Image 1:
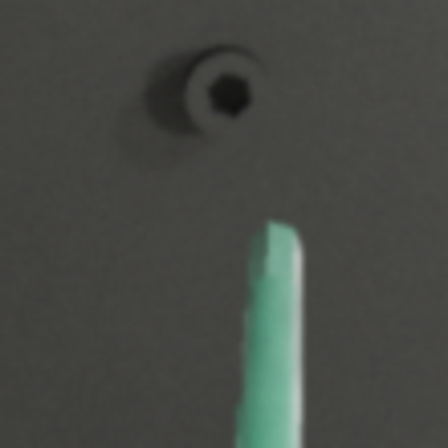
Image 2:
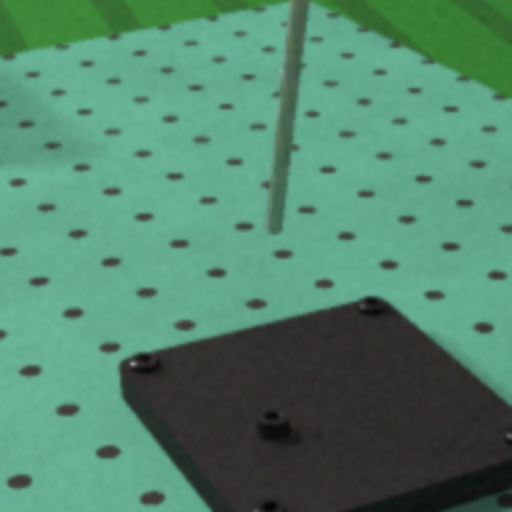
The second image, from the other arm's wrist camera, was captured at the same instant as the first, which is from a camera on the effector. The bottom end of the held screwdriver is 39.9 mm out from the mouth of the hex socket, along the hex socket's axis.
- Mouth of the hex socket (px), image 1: [229, 95]
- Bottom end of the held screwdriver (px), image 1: [275, 245]
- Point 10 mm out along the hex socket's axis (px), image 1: [234, 119]
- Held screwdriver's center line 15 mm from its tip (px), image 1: [272, 332]
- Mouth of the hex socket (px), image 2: [273, 415]
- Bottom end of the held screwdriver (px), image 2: [272, 231]
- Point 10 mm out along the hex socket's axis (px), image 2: [271, 373]
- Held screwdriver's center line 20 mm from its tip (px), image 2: [284, 130]
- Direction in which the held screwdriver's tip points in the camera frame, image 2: [-0.14, 0.80, 0.59]
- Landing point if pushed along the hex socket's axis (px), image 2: [277, 408]
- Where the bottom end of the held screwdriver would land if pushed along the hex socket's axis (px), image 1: [244, 127]

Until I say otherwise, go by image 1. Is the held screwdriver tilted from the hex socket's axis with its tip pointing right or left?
Right

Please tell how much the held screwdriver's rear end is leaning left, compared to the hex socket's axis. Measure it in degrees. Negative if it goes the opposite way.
4.3

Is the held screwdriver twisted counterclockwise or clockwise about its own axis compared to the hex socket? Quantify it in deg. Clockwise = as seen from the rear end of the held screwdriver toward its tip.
2.4° counterclockwise

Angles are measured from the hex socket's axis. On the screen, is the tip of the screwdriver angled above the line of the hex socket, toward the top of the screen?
Yes

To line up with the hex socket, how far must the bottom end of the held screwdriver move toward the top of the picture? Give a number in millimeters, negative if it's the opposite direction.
2.6

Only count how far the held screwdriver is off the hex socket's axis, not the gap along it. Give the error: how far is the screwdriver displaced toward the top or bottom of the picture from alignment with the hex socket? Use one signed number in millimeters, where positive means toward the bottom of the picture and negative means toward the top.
+2.6 mm

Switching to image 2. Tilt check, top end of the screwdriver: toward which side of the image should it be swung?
Left

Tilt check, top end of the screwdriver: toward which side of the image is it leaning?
Right
